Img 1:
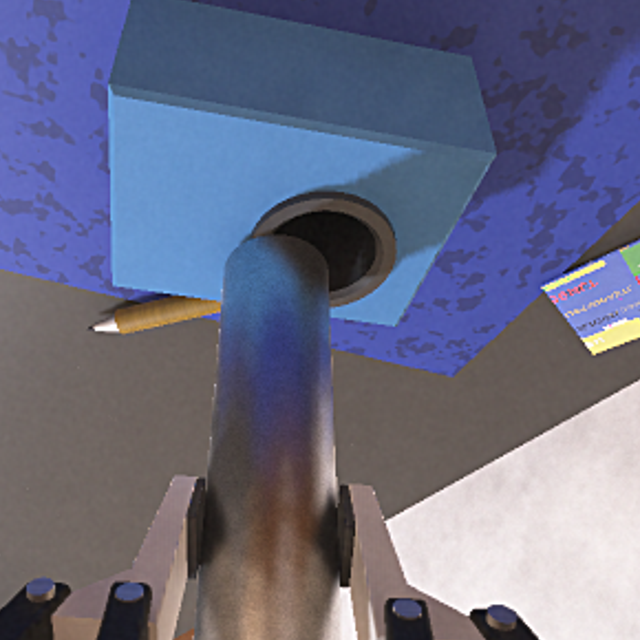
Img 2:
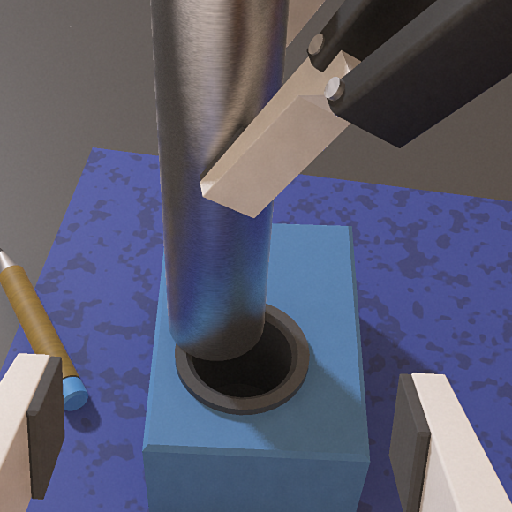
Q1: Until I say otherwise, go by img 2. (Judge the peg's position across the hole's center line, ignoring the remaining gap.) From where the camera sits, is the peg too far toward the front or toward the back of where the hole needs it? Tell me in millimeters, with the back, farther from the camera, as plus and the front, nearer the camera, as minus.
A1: +11.7 mm

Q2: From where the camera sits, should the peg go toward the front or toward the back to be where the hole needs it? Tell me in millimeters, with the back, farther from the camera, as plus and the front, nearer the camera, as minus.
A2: -11.7 mm

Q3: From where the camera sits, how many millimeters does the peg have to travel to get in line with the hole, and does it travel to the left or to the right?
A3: 8.6 mm, to the right

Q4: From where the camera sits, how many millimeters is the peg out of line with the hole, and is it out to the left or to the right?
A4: 8.6 mm, to the left
